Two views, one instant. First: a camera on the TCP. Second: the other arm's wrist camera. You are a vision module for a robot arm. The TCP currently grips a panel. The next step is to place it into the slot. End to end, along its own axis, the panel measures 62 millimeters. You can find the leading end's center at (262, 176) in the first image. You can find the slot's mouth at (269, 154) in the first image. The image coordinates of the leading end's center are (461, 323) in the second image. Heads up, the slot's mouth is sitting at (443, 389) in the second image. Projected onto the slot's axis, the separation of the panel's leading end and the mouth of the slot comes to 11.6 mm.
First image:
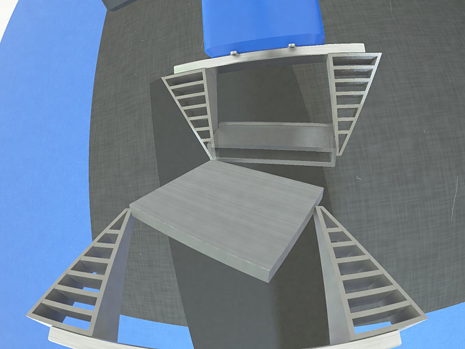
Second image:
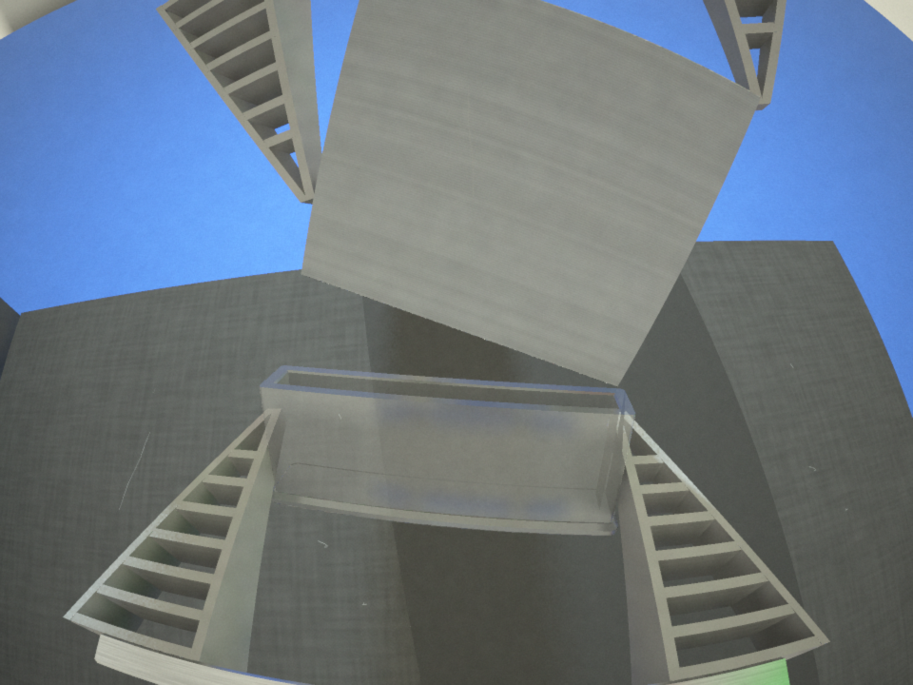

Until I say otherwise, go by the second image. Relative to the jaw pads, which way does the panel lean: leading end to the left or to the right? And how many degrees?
32.6° left
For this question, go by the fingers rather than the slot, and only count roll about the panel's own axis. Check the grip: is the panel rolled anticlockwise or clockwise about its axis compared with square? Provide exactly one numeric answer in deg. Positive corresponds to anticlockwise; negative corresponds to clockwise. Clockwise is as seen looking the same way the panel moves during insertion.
-1.1
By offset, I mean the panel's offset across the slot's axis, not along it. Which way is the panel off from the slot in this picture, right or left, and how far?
Right, 3.3 mm
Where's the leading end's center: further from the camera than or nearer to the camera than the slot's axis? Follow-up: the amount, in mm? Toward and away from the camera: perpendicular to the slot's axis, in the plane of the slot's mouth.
6.7 mm further
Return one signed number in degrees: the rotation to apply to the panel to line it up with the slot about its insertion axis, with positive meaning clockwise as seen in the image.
-2.3
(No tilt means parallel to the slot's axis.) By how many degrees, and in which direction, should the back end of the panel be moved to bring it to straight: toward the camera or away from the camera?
14.2°, away from the camera
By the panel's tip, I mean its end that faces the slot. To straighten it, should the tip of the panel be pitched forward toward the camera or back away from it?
The tip should be pitched forward toward the camera.
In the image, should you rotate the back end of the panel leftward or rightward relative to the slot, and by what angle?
Leftward, 14.9°
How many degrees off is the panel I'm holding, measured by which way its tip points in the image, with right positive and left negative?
-14.9°
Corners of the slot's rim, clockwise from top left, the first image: (211, 148), (331, 152), (330, 162), (213, 157)
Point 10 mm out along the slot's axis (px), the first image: (267, 164)
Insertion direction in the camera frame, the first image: [0.27, -0.59, 0.77]
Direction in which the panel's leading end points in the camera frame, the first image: [0.54, -0.36, 0.76]
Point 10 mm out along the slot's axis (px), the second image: (444, 341)
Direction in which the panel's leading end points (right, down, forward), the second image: [-0.28, 0.80, 0.53]
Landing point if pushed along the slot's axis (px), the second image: (459, 376)
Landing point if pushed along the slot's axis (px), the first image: (266, 165)
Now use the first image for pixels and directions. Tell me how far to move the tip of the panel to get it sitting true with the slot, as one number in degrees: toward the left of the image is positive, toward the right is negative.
19.1°
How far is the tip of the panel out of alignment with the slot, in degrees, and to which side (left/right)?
19.1 degrees, right
